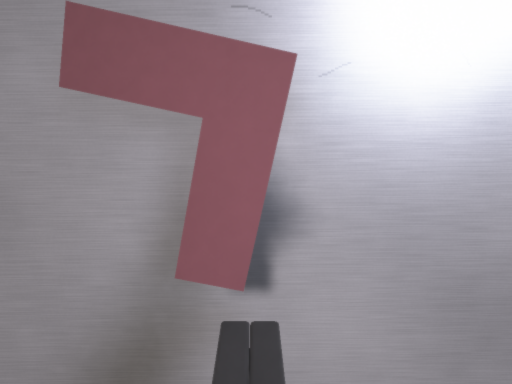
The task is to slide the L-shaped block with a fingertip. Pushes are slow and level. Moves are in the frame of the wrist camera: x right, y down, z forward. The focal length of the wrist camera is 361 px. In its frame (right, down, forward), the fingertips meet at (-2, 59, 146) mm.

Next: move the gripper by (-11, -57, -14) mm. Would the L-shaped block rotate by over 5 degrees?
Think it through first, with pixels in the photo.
The push goes from (249, 336) to (220, 196).
In the photo, it goes mostly up.
The center of mass is at (205, 132).
The push's line passes through the center of mass.
Pushing up, through the center of mass, slides it with almost no turn.
Answer: No.

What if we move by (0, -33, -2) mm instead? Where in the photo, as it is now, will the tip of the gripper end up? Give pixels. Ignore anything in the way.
(249, 255)
